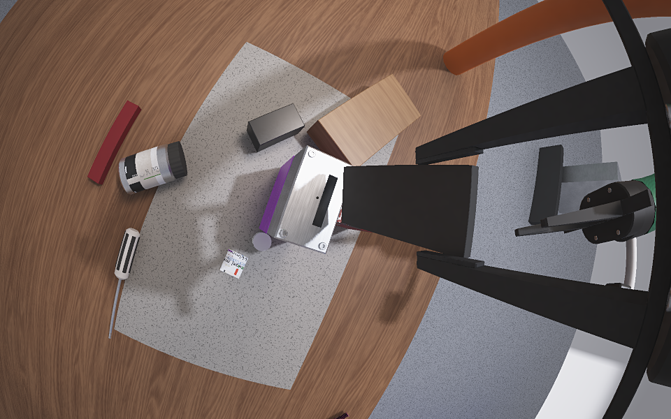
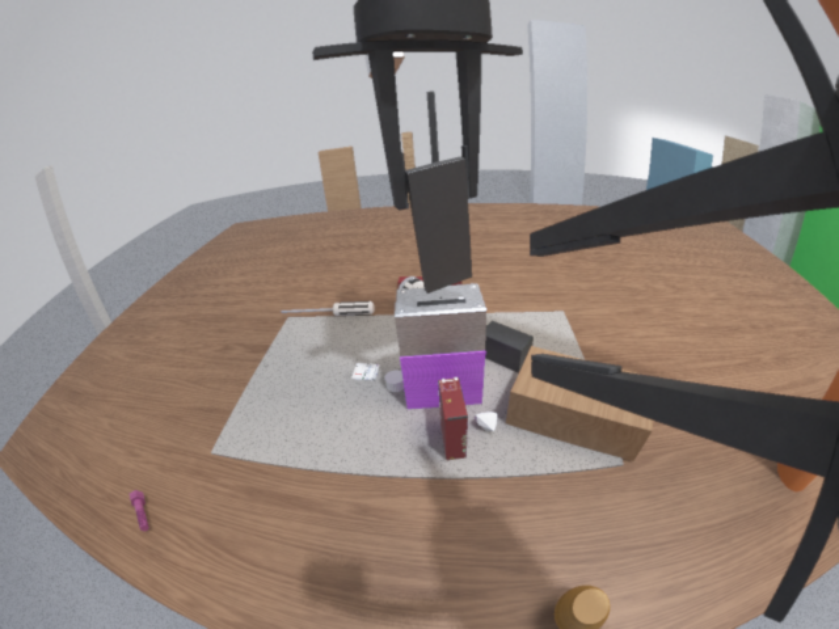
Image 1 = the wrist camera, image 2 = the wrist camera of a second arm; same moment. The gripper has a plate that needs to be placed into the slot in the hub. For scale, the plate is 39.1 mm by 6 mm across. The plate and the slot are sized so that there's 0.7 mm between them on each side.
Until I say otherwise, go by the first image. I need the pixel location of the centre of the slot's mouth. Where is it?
(325, 200)
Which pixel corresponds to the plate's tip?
(345, 194)
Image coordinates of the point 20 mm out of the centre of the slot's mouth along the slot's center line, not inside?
(335, 199)
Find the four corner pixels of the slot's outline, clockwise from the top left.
(329, 174), (337, 178), (321, 227), (312, 224)
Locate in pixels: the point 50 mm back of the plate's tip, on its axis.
(395, 201)
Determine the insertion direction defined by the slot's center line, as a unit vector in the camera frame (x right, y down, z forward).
[-0.37, -0.02, 0.93]
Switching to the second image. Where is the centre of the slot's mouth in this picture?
(441, 302)
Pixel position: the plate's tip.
(448, 283)
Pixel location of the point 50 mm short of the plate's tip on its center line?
(442, 228)
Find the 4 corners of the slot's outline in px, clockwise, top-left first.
(416, 301), (465, 298), (466, 302), (417, 306)
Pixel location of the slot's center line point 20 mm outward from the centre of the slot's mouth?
(440, 280)
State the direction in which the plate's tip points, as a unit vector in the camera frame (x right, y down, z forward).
[0.13, 0.71, 0.69]
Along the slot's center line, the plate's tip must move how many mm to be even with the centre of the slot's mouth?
20 mm
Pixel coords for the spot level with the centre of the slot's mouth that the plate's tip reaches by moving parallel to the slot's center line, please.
(449, 305)
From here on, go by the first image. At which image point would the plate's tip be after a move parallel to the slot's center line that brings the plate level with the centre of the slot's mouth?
(334, 196)
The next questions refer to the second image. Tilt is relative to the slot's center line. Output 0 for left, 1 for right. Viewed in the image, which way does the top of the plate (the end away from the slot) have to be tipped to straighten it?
1
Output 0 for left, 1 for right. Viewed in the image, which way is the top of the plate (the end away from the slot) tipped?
0
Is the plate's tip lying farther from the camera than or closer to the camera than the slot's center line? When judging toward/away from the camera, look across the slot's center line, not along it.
closer
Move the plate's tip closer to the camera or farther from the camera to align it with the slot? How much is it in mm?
farther, 6 mm
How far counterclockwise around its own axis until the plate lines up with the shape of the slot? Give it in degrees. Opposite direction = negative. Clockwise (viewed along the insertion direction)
-20
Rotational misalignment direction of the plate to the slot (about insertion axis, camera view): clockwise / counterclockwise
counterclockwise
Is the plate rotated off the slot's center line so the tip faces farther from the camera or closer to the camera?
farther
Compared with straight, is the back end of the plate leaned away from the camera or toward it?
Toward the camera
